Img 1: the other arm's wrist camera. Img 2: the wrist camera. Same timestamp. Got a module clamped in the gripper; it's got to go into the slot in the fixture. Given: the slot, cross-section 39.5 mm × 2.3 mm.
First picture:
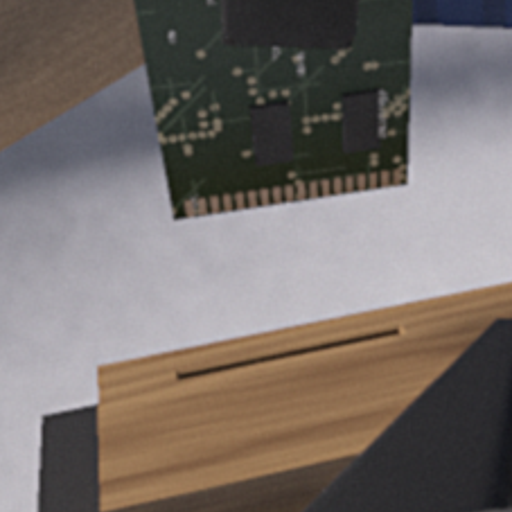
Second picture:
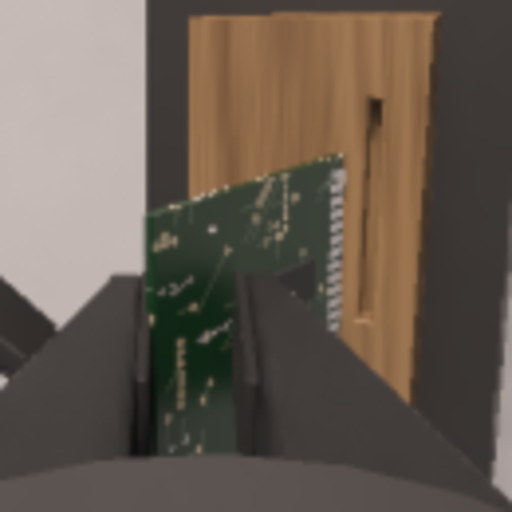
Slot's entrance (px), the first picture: (291, 351)
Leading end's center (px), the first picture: (292, 200)
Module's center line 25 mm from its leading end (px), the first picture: (283, 76)
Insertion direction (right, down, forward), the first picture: [0.07, 0.85, 0.52]
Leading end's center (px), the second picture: (337, 277)
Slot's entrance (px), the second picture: (369, 213)
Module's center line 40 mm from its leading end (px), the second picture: (184, 350)
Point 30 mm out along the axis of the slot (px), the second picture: (339, 251)
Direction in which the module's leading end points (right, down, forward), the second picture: [0.66, -0.24, 0.71]
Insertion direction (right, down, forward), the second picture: [0.38, -0.24, 0.89]
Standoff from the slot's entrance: 28.9 mm
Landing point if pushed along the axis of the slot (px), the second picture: (366, 237)
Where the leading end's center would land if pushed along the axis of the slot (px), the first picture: (316, 347)
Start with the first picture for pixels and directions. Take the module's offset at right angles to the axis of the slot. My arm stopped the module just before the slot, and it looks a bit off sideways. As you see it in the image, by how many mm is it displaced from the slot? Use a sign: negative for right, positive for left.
-4.4 mm
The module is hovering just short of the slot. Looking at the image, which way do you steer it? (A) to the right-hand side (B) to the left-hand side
B
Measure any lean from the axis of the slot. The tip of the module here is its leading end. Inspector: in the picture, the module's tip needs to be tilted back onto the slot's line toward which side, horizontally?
Right
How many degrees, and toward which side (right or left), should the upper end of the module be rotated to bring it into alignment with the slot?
3° to the left
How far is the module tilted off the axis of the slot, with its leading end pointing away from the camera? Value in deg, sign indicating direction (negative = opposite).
+19
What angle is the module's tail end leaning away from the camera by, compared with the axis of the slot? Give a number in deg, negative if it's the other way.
-19
